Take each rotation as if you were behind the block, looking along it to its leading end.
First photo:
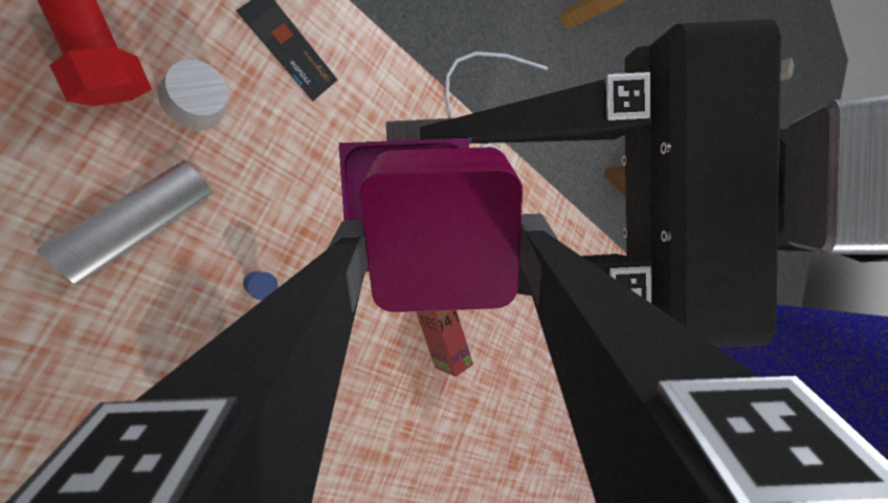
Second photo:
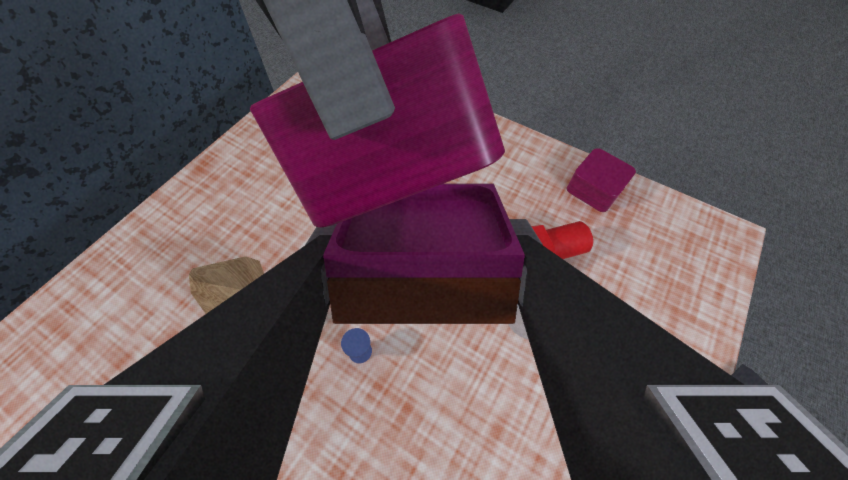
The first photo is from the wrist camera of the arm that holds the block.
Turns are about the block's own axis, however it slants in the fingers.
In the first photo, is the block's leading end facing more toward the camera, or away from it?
away
